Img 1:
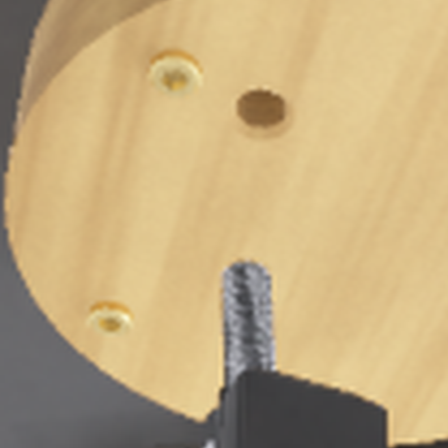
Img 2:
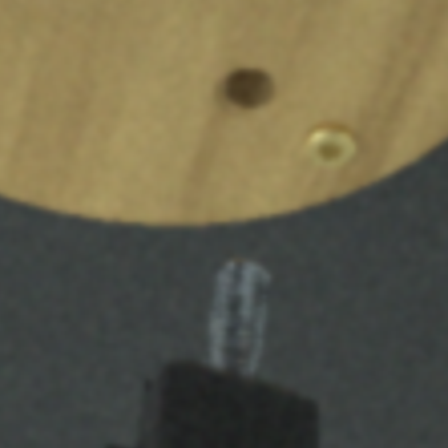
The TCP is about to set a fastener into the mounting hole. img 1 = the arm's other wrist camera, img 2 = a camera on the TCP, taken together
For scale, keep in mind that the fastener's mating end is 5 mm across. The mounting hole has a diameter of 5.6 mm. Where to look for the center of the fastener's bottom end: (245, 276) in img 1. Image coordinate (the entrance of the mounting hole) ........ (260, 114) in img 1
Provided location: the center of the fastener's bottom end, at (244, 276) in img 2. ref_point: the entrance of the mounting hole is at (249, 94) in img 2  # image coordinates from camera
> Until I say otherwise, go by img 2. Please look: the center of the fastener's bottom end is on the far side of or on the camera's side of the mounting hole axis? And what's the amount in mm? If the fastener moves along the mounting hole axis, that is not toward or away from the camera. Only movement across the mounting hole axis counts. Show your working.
Img 2: tip at (244, 276), mounting hole at (249, 94)
Img 1: tip at (245, 276), mounting hole at (260, 114)
Let g be the gap along the axis, d the offset away from img 2's camera, and s the offset to the right in img 2
s ≈ 0.5 mm
In img 2 it looks 16.9 mm out along the axis: 0.68 g + 0.74 d = 16.9
In img 1 it looks 15.5 mm out along the axis: 0.68 g - 0.73 d + 0.03 s = 15.5
Solving: g = 23.8 mm, d = 1.0 mm
Answer: far side, 1.0 mm
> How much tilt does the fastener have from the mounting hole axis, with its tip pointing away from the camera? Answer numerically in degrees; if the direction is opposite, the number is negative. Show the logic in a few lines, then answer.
Tip at (244, 276)
10 mm back along its center line: (231, 357)
If it were straight, that would be at (240, 357)
The difference has a component of 0.6 px away from the camera
At about 6.74 px/mm, that's 0.6 / 6.74 = 0.1 mm
Its tail end leans asin(0.1 / 10) = 1° that way, so its tip points towards the camera
Answer: -1
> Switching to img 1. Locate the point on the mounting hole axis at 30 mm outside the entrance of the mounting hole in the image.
(248, 331)
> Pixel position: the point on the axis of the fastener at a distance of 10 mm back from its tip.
(249, 355)
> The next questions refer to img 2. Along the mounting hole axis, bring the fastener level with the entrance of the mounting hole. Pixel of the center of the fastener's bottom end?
(253, 102)
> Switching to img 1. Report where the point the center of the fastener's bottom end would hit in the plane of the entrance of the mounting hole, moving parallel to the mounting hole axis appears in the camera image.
(256, 107)
